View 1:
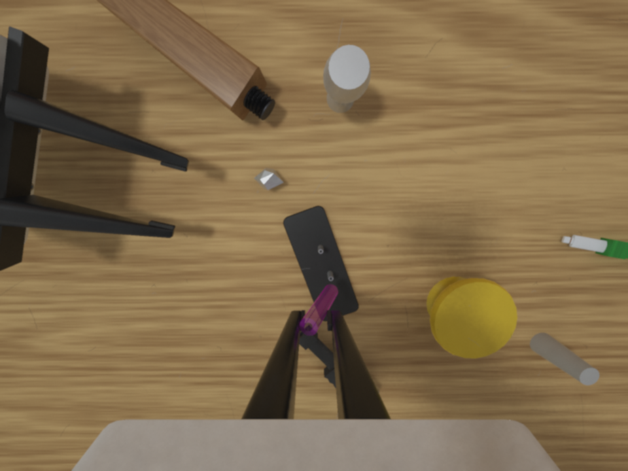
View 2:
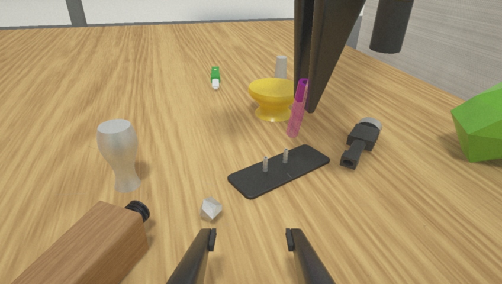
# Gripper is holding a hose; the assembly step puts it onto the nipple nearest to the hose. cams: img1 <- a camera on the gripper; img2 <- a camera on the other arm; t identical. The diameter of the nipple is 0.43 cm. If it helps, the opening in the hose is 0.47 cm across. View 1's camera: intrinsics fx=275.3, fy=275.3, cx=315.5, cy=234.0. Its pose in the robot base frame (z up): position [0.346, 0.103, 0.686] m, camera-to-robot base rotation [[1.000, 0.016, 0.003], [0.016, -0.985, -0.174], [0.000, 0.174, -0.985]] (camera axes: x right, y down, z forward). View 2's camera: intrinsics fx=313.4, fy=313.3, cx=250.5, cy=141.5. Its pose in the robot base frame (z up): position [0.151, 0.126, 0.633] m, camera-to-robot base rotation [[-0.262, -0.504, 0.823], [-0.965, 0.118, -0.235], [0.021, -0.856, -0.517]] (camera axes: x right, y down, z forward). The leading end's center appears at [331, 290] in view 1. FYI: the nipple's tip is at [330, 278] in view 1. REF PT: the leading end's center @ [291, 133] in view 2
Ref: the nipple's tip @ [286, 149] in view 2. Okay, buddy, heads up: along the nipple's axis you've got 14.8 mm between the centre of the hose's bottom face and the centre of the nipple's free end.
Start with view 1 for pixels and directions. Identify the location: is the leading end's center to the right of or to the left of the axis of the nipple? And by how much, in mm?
left, 1.1 mm
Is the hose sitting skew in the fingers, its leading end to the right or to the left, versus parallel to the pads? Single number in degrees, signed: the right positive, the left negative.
+16
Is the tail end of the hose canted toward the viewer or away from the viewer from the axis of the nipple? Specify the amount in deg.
toward, 3°
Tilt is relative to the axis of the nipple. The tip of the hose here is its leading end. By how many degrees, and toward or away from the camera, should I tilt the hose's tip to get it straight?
3 degrees, toward the camera.
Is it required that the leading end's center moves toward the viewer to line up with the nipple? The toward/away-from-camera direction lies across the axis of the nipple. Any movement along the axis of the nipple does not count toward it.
yes
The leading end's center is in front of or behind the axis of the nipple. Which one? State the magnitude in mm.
behind, 3.4 mm
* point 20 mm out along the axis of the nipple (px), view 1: [332, 288]
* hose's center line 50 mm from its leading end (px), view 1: [309, 325]
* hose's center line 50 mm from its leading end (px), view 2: [305, 84]
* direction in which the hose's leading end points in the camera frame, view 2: [-0.09, 0.68, 0.73]
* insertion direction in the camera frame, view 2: [-0.02, 0.86, 0.52]
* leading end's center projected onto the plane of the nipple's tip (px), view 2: [290, 149]
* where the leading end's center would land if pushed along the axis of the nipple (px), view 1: [330, 283]
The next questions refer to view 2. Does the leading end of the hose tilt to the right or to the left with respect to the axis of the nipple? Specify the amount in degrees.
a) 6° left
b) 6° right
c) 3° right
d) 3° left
a
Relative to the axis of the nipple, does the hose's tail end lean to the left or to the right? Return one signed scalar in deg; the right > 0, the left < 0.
+6
